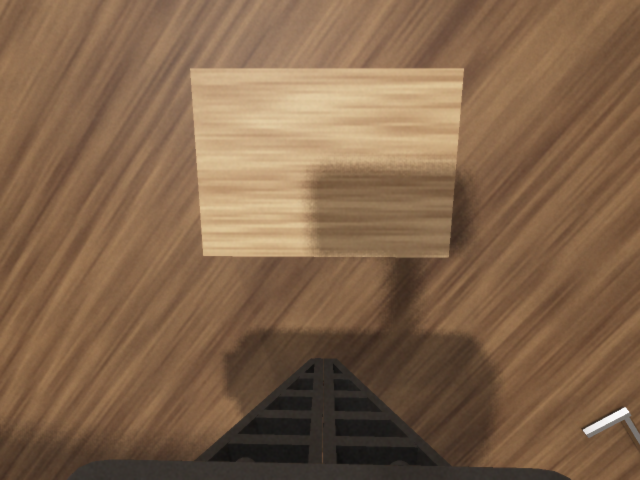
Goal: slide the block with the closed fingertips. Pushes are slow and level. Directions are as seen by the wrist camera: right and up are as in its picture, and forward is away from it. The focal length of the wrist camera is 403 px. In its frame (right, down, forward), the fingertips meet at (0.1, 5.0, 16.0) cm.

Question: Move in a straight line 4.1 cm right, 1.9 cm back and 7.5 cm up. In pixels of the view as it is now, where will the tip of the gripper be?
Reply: (442, 169)

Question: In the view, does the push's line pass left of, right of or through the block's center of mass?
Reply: Right of it

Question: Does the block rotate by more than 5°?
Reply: Yes
